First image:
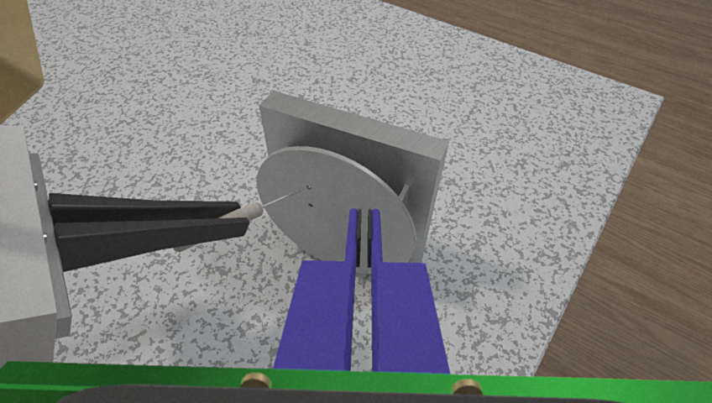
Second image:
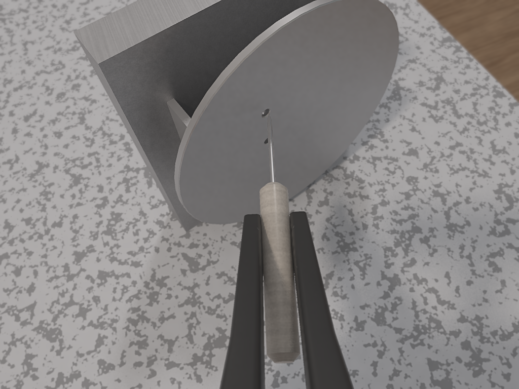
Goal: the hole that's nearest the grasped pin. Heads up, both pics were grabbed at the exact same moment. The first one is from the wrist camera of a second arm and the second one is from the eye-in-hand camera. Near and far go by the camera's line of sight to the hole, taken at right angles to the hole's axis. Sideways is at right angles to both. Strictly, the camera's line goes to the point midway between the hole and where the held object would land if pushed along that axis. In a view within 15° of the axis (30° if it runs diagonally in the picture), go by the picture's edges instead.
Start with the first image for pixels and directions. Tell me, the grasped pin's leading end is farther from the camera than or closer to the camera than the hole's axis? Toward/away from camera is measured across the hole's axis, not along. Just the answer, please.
Closer

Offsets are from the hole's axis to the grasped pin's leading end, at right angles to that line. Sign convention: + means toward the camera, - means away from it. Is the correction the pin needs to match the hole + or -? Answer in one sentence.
The correction is -.

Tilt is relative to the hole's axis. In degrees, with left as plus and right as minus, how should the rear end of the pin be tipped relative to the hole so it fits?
-29°

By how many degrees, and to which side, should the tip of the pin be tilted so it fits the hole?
29° to the left

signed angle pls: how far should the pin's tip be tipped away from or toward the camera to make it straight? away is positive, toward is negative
+18°

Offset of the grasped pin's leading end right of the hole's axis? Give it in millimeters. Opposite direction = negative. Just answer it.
-2

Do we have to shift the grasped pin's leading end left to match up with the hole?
No
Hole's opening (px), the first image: (308, 187)
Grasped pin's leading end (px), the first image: (305, 188)
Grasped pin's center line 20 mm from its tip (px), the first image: (276, 200)
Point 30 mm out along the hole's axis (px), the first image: (284, 221)
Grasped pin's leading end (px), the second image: (269, 114)
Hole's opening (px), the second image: (266, 113)
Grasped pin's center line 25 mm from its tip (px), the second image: (272, 173)
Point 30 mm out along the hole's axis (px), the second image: (318, 166)
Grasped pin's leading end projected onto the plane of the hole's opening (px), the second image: (264, 110)
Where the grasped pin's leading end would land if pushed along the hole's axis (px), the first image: (307, 185)

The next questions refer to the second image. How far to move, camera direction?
2 mm away from the camera.
